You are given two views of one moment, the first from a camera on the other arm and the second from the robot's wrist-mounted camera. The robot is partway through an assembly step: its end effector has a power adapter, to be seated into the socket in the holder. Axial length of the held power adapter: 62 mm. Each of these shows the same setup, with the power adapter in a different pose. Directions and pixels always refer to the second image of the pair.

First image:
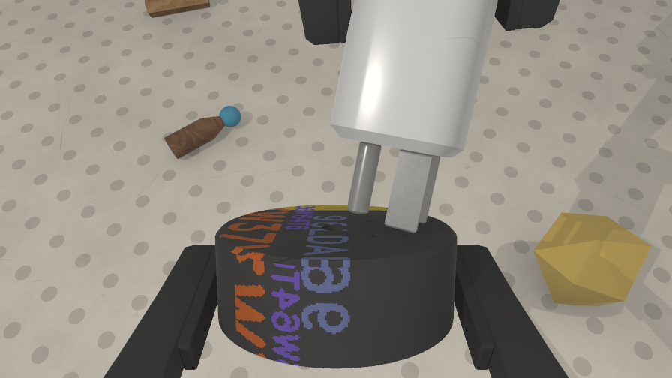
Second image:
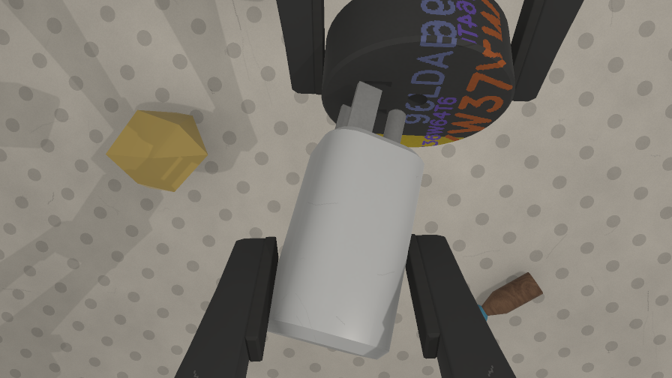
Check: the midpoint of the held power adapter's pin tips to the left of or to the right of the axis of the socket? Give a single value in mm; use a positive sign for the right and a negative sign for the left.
-4.5
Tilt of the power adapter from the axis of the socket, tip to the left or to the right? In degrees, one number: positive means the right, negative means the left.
10
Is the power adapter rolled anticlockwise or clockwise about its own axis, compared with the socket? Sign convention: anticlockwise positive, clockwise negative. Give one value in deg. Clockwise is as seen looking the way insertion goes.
-20
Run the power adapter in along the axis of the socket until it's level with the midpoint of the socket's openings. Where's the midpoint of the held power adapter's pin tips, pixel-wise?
(378, 98)

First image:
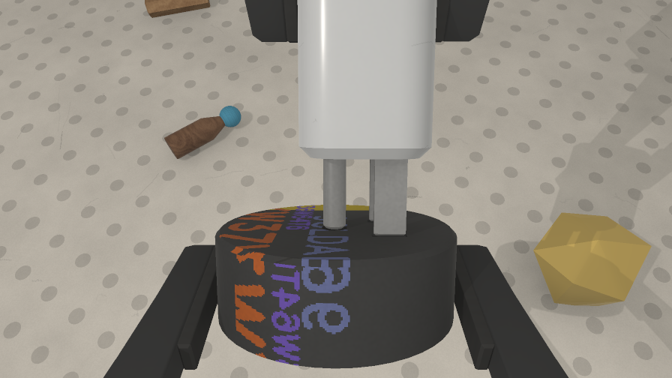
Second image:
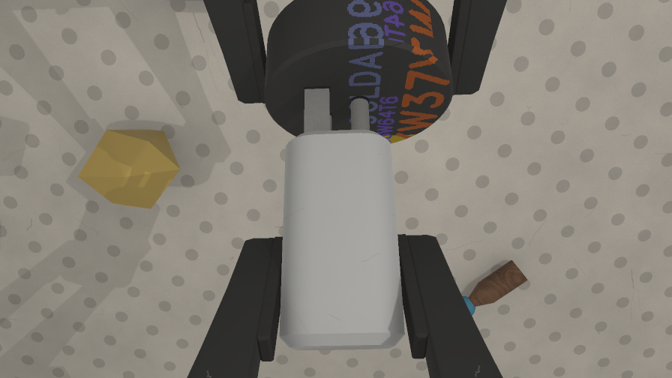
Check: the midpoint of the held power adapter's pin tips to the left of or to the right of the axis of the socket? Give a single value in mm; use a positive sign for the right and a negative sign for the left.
0.0
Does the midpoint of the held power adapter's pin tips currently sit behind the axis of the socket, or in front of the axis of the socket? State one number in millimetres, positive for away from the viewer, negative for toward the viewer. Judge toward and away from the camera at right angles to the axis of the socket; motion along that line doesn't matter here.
0.0
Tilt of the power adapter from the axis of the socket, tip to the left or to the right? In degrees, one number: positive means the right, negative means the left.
0
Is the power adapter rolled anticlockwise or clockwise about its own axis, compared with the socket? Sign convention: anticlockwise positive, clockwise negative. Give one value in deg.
0
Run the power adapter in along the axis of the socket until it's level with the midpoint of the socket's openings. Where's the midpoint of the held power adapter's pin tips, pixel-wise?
(337, 102)

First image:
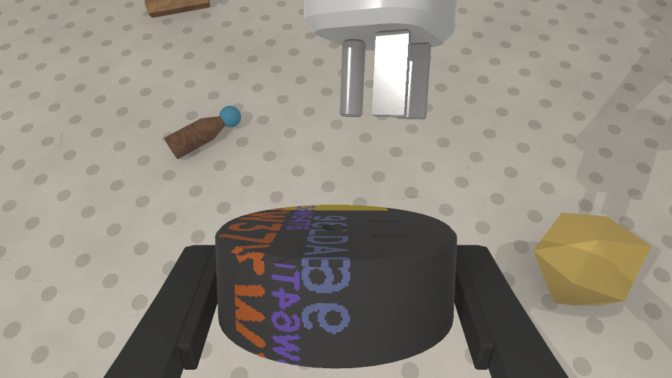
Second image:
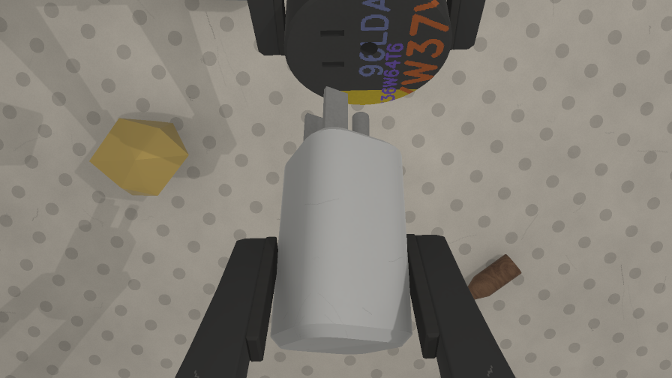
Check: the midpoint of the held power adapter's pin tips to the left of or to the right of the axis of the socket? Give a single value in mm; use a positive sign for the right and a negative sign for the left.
-2.7
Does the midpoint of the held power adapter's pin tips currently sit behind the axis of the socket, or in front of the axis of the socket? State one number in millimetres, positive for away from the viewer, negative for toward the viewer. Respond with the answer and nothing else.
-0.8
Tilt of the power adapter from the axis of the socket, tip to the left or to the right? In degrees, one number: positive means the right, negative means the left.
2
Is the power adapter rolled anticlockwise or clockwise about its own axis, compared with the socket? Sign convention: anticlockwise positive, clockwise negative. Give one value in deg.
-28
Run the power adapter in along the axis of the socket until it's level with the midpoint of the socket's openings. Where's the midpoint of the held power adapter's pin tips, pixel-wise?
(340, 47)
